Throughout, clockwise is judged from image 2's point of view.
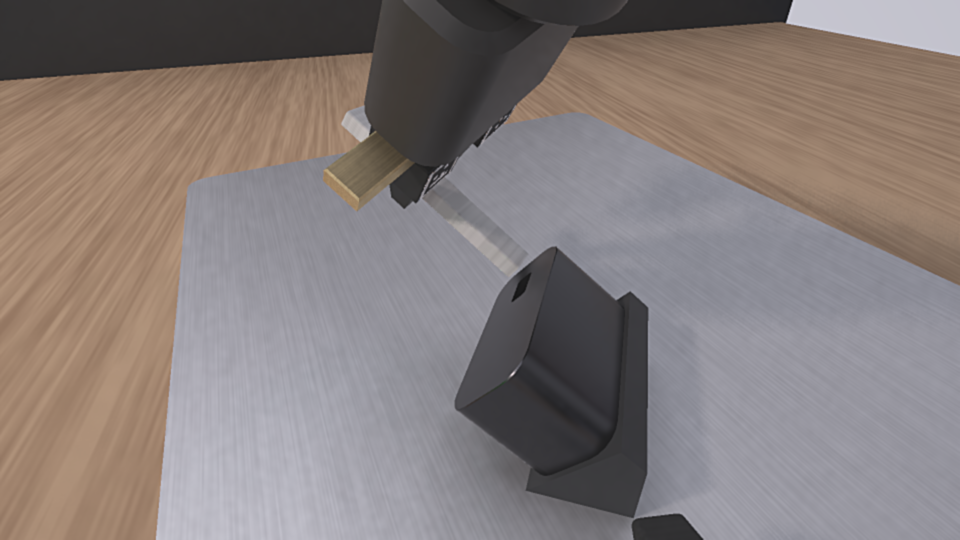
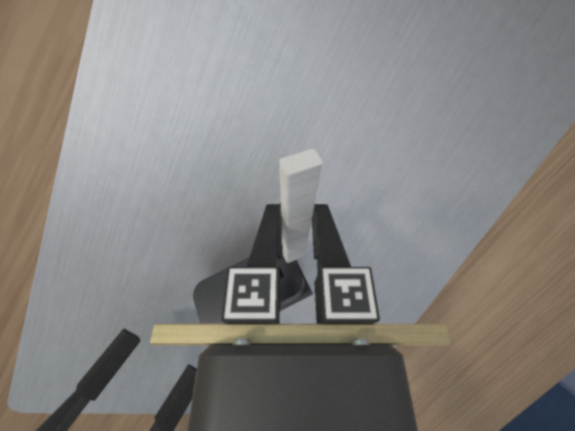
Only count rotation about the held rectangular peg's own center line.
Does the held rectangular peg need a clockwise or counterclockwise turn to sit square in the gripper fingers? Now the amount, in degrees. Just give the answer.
23 deg clockwise
